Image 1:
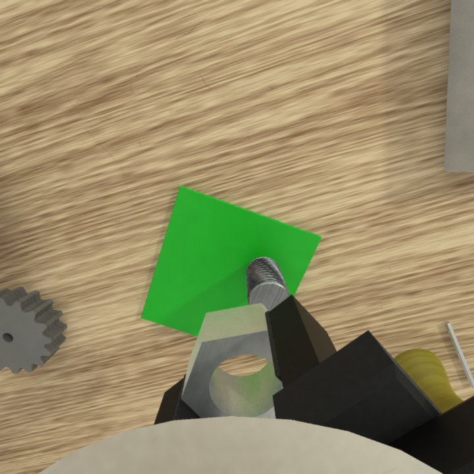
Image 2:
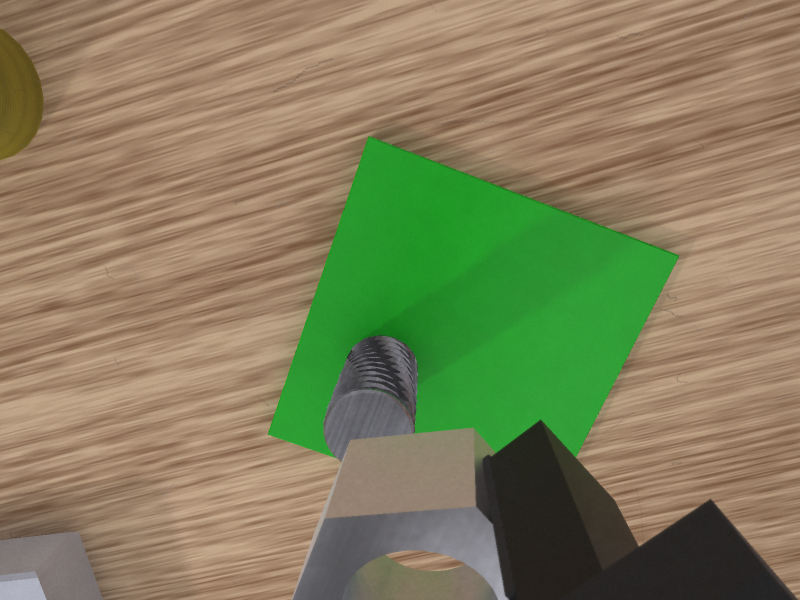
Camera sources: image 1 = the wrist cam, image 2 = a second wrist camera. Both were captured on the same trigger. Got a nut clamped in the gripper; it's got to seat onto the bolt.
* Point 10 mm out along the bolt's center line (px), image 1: [271, 314]
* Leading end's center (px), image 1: [242, 349]
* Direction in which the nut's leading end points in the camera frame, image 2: [0.09, -0.34, 0.94]
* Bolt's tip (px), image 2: [368, 432]
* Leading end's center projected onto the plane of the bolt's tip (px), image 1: [241, 305]
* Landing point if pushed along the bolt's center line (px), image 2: [428, 426]
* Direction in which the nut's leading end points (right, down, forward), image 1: [-0.03, -0.19, 0.98]
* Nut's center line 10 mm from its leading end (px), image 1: [244, 369]
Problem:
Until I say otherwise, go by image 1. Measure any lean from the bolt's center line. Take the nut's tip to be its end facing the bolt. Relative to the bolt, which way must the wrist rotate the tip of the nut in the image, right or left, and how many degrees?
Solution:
Right, 4 degrees
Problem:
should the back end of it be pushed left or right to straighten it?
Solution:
left
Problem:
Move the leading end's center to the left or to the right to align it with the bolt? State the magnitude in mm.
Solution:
13 mm right
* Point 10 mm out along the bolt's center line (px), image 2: [363, 458]
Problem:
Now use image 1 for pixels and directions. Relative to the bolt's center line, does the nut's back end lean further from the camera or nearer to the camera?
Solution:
Nearer
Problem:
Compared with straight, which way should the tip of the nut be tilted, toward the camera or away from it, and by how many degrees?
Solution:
Toward the camera, 4°
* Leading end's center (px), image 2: [428, 520]
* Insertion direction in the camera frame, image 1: [0.03, -0.26, 0.96]
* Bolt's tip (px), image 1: [269, 301]
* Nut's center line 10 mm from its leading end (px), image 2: [424, 570]
